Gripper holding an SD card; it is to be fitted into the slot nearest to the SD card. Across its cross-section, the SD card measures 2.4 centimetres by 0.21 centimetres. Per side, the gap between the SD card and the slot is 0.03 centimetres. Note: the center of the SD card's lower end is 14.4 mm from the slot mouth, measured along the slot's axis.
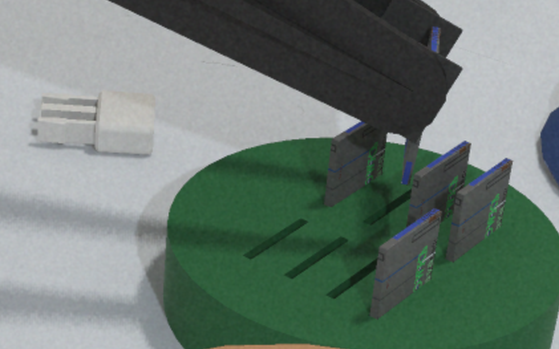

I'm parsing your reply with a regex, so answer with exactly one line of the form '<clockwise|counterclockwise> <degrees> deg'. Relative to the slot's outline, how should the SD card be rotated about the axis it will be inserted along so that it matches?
clockwise 30 deg
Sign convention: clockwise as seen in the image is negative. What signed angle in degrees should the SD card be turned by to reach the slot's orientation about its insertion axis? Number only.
-30
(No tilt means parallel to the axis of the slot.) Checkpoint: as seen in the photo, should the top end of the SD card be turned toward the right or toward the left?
left
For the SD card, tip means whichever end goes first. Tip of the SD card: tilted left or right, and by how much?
Left by 5°
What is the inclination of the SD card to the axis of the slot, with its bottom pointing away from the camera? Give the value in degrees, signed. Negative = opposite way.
2
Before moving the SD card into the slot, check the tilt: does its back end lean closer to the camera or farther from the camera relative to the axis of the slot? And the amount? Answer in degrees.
2 degrees closer
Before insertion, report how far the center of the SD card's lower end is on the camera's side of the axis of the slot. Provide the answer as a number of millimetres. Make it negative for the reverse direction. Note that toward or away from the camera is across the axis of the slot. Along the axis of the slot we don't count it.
0.9
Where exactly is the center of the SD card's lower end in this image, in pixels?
(407, 159)
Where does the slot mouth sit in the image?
(392, 205)
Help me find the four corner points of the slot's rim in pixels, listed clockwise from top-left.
(362, 221), (413, 186), (422, 190), (370, 225)
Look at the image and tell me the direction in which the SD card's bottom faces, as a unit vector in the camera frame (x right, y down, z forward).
[-0.19, 0.77, 0.61]
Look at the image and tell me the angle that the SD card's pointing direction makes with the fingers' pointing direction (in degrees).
72
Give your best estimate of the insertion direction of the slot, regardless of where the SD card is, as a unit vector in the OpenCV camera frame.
[-0.11, 0.81, 0.58]
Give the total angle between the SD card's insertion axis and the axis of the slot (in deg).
5
